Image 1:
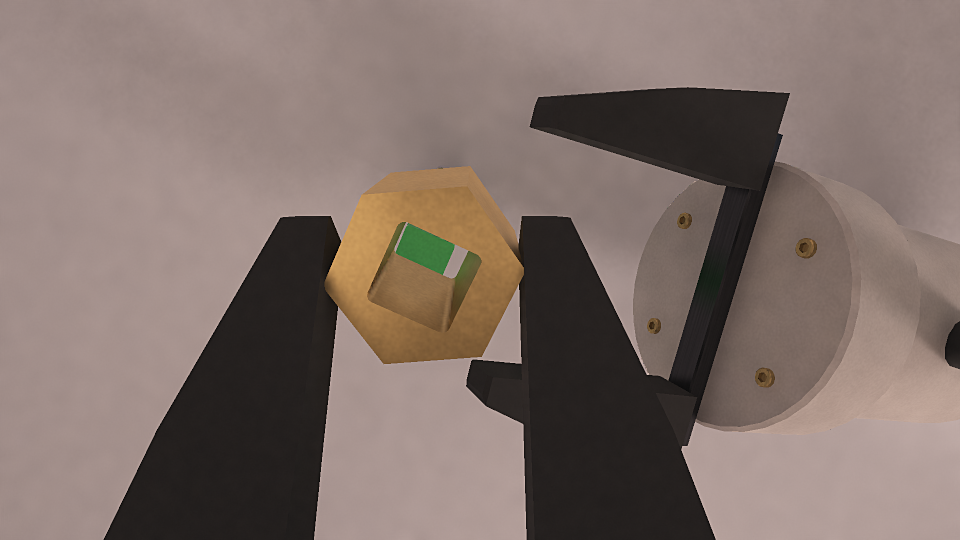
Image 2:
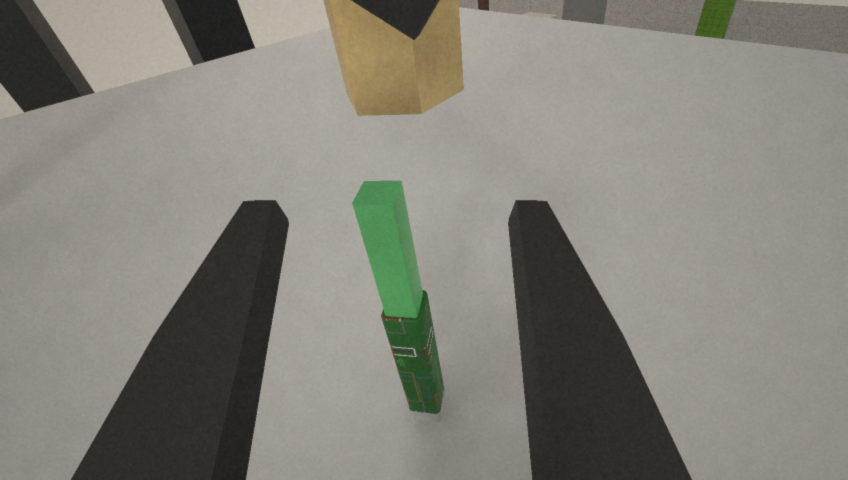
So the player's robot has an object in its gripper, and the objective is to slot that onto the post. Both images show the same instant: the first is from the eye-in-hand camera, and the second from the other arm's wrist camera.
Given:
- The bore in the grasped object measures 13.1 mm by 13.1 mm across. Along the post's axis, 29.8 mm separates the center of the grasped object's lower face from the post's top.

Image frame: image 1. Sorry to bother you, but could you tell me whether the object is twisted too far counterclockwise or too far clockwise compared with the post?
Clockwise

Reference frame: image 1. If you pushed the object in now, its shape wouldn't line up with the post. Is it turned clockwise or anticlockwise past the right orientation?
It's turned clockwise past it.

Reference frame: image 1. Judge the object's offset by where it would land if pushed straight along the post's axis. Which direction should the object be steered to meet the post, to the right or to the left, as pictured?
It should be steered to the left.

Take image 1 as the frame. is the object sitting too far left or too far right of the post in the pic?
too far right

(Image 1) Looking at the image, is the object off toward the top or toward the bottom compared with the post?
It's off toward the top of the image.

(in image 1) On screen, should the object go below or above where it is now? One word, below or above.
below
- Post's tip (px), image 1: [421, 258]
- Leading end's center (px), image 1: [437, 236]
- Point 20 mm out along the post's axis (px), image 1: [412, 280]
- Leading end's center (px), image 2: [403, 93]
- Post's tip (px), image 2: [377, 192]
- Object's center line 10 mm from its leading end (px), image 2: [396, 49]
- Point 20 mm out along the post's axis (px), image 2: [362, 130]
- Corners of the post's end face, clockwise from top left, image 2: [363, 180], [402, 180], [392, 205], [351, 204]
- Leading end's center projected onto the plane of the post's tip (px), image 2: [419, 194]
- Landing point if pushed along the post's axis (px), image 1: [445, 210]
